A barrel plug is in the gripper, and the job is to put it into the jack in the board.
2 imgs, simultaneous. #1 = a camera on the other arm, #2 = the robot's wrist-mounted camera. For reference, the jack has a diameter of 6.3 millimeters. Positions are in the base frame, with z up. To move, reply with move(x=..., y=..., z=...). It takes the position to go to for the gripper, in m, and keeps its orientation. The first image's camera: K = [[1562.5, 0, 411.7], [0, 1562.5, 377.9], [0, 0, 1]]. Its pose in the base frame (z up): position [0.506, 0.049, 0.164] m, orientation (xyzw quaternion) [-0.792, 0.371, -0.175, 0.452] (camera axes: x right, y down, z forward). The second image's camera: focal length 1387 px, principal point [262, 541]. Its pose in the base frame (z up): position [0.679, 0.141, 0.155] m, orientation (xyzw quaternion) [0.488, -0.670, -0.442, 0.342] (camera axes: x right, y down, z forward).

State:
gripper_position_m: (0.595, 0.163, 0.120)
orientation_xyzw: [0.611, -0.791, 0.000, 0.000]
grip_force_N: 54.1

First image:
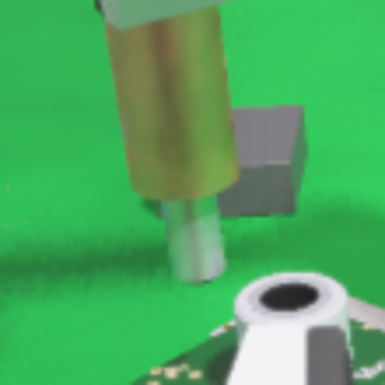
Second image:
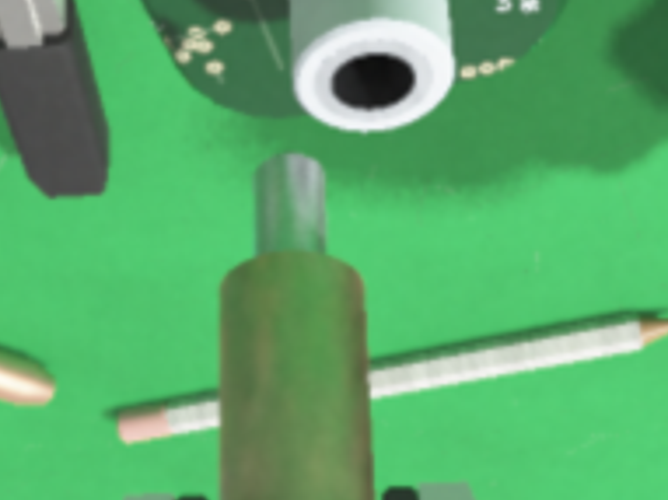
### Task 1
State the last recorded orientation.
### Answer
[0.611, -0.791, 0.000, 0.000]

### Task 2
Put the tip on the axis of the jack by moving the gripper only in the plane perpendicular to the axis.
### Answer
move(x=0.600, y=0.155, z=0.120)

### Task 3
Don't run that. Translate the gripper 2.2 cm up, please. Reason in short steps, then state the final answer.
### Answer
Now at (0.595, 0.163, 0.120)
Move by (0.000, 0.000, 0.022)
x: 0.595 + 0.000 = 0.595
y: 0.163 + 0.000 = 0.163
z: 0.120 + 0.022 = 0.142
So: move(x=0.595, y=0.163, z=0.142)
